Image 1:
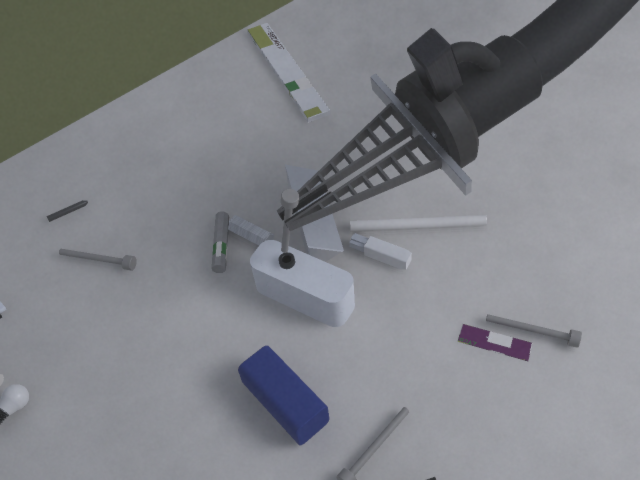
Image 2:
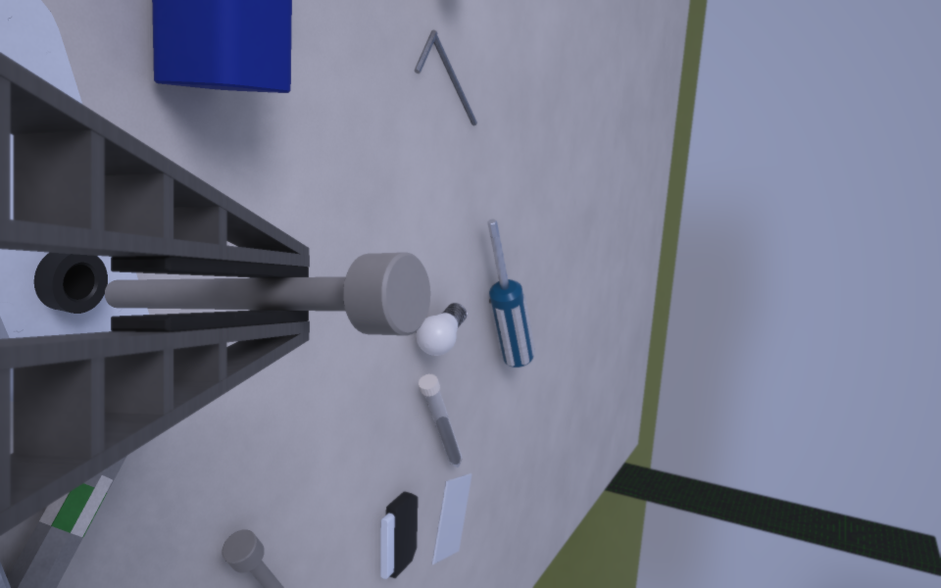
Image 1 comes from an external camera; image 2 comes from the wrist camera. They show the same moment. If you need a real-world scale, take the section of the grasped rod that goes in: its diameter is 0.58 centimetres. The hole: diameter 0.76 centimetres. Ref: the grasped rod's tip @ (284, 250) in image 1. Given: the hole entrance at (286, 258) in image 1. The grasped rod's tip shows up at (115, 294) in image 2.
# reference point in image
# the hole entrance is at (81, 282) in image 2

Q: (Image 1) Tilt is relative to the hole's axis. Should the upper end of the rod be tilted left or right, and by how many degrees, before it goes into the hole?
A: Left, 9 degrees
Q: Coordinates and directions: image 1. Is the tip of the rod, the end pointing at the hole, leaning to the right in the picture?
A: No
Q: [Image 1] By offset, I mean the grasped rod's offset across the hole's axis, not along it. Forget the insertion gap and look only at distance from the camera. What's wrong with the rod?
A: Too far from the camera.
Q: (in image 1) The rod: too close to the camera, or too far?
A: Too far
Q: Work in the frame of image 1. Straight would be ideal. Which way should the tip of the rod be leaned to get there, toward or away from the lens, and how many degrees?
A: Toward the lens, 5°
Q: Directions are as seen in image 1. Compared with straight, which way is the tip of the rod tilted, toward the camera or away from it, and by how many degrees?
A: Away from the camera, 5°
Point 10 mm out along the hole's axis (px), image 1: (285, 251)
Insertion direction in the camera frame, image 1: [0.07, 0.61, 0.79]
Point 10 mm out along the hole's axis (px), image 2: (114, 289)
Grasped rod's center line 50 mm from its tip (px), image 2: (295, 294)
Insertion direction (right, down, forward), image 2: [-0.90, -0.14, 0.41]
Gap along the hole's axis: 10.5 mm
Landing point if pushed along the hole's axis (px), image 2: (80, 286)
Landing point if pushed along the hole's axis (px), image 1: (285, 257)
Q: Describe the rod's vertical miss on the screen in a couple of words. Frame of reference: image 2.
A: Too far down
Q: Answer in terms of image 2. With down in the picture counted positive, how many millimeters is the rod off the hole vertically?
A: 0.9 mm
